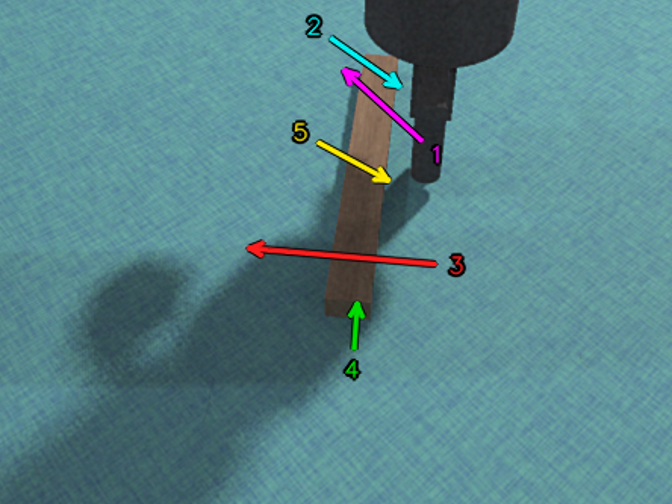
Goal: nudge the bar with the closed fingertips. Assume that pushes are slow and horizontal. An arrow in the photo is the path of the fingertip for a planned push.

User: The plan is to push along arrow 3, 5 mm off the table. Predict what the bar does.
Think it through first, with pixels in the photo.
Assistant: The push goes from (434, 264) to (249, 248).
In the photo, it goes mostly left.
The center of mass is at (366, 168).
The push's line passes below the center of mass.
Pushing left, below the center of mass, turns it clockwise.
Answer: It slides, and turns clockwise by about 35° (seen from above).
